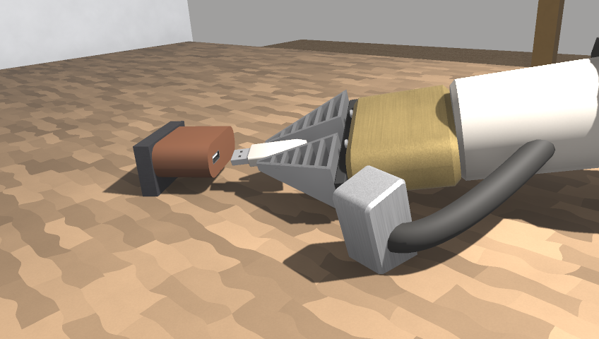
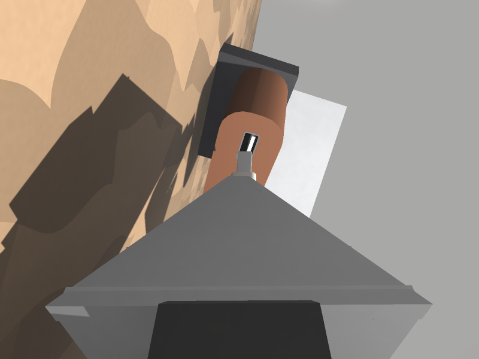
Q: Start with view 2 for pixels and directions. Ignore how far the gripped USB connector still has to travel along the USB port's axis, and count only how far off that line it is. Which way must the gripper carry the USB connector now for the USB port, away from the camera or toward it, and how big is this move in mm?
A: Away from the camera, 2.0 mm.
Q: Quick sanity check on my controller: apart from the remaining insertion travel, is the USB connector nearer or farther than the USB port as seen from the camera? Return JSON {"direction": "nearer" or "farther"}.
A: {"direction": "nearer"}
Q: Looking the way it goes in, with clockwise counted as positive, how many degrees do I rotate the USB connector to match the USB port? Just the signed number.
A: +15
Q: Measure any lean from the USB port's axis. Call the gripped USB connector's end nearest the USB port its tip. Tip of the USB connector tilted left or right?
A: Left
